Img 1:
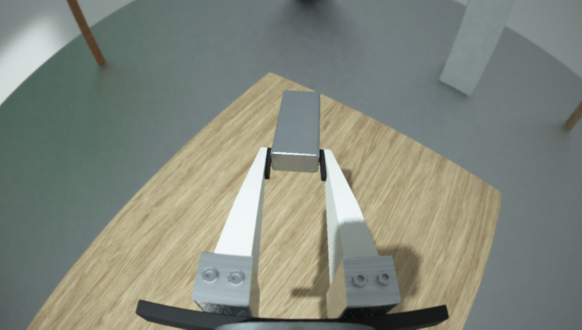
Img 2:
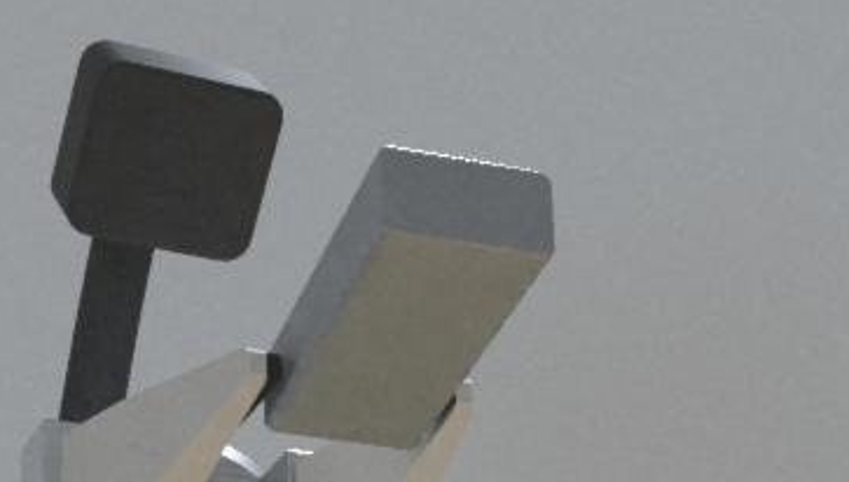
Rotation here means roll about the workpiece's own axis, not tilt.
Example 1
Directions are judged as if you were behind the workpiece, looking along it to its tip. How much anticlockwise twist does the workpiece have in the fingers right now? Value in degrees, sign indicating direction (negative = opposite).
2
